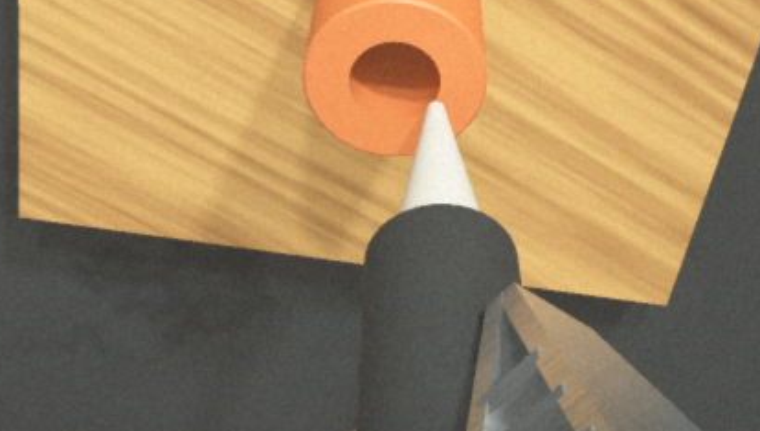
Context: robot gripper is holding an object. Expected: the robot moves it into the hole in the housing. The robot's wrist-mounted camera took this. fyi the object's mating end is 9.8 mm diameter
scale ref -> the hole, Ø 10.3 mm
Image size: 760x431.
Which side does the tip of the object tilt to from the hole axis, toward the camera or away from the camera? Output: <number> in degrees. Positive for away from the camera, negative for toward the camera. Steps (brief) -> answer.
If it were straight, the object would be seen about 33° from end-on
It's seen about 33° from end-on
Its rear end leans 33 - 33 = 0°
=> 0
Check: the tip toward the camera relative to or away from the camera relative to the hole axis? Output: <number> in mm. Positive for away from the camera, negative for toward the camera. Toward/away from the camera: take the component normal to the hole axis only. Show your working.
Tip at (435, 109), hole at (394, 81)
Gap along the axis ≈ 1.0 mm
Pushed straight in, it lands at (435, 104)
Its miss has a component of 21.7 px away from the camera
Scale that way ≈ 7.56 px/mm
Offset = 21.7 / 7.56 = 2.9 mm
=> 2.9
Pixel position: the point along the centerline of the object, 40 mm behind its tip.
(444, 372)
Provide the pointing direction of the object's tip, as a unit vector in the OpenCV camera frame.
[0.01, -0.50, 0.86]
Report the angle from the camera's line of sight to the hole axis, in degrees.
31 degrees
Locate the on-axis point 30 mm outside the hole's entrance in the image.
(387, 254)
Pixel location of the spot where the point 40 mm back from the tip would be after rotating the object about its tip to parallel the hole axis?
(439, 368)
